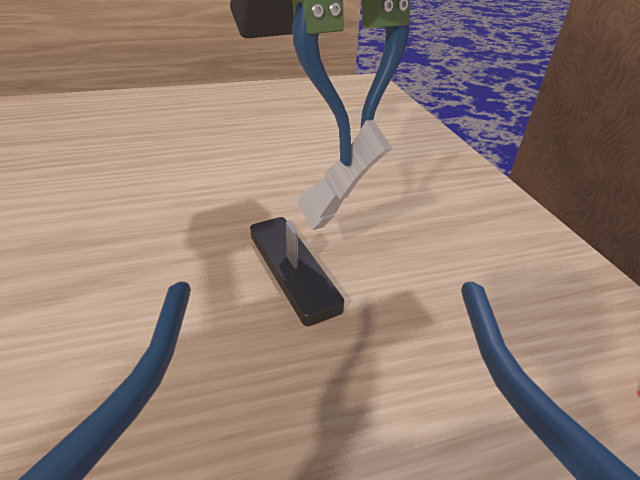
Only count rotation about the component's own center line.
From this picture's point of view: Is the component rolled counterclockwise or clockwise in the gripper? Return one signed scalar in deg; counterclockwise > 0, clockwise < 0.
6
